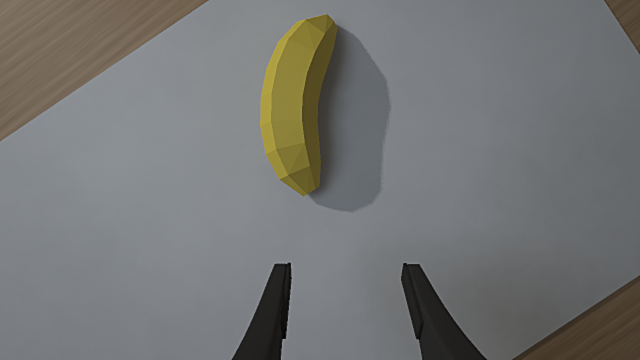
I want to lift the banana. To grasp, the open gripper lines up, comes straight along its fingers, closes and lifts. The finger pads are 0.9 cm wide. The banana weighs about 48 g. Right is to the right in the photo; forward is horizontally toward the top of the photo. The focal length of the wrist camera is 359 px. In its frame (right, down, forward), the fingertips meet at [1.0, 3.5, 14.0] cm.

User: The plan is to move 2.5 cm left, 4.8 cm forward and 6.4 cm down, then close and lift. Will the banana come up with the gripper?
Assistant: Yes.
